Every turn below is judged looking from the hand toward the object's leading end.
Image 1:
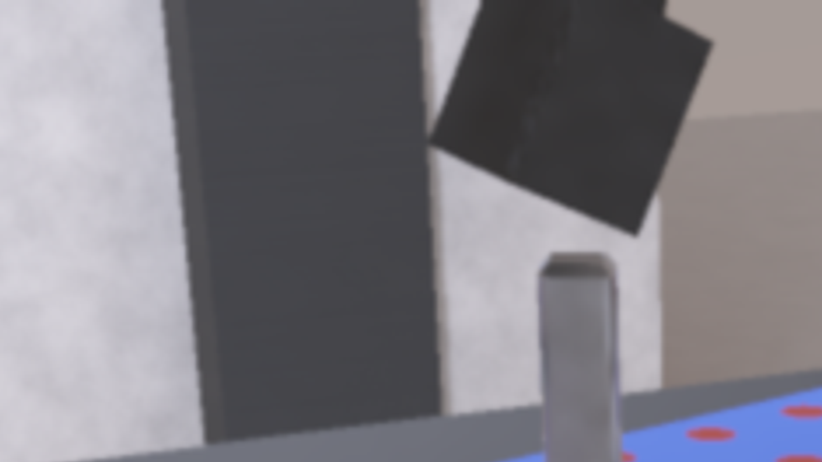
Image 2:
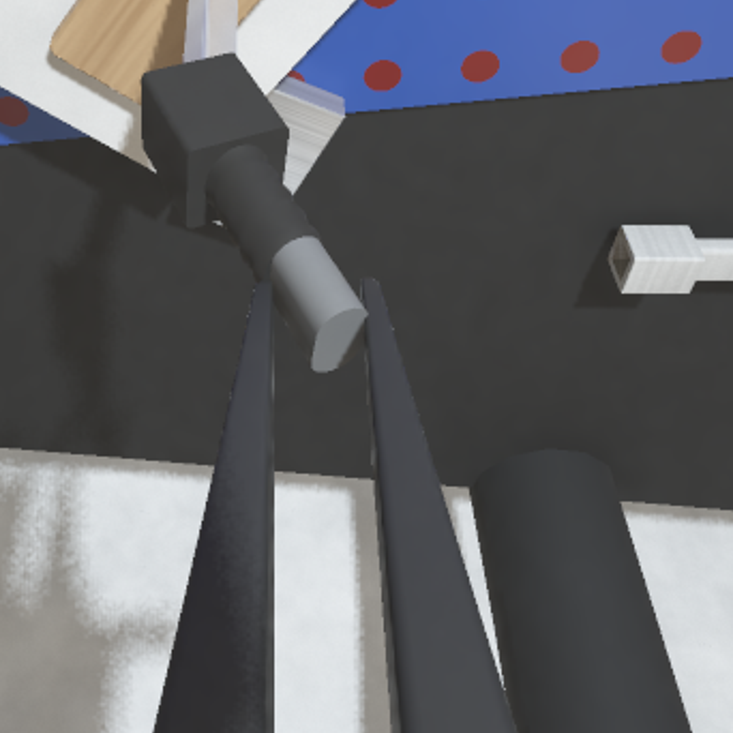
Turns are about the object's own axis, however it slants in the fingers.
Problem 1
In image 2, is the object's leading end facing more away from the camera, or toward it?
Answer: away

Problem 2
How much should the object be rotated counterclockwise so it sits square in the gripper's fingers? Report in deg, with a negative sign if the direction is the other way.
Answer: 8.9
